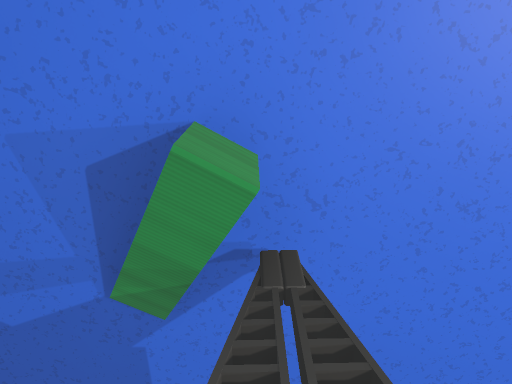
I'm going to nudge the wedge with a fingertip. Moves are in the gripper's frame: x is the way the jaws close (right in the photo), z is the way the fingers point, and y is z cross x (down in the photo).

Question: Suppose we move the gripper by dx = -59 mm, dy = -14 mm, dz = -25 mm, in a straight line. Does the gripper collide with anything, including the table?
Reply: Yes.
